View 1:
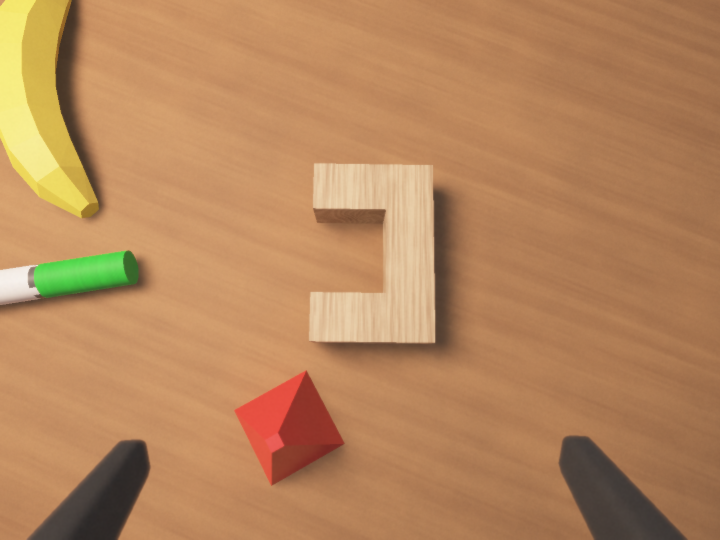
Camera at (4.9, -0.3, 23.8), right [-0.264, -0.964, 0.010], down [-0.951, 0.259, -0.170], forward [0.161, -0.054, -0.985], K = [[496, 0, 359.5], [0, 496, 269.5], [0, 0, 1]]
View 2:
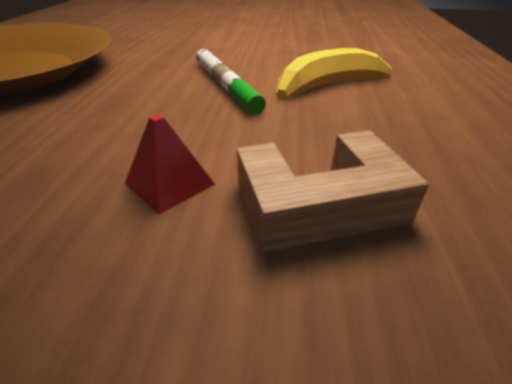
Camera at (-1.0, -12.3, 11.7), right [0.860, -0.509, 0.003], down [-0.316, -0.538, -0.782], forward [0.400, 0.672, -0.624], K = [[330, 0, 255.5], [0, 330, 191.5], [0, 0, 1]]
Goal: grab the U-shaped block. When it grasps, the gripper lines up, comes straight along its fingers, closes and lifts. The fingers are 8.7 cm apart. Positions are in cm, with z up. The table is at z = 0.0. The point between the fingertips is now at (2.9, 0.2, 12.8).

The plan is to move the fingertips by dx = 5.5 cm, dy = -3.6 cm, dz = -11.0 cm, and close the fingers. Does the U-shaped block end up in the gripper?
Yes.

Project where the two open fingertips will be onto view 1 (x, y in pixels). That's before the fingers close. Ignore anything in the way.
(304, 262) and (496, 261)

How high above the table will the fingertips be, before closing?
1.8 cm

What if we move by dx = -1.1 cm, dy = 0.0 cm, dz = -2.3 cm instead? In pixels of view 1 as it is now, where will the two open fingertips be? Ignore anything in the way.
(193, 482) and (538, 479)

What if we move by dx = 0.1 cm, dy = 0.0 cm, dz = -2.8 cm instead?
(191, 430) and (516, 427)

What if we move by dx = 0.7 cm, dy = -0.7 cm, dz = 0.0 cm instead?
(175, 413) and (581, 410)

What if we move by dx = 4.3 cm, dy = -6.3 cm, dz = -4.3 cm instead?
(373, 235) and (645, 233)

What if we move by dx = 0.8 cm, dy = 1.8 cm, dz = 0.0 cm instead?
(56, 439) and (468, 436)

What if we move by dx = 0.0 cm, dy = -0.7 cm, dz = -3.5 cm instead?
(226, 423) and (534, 420)
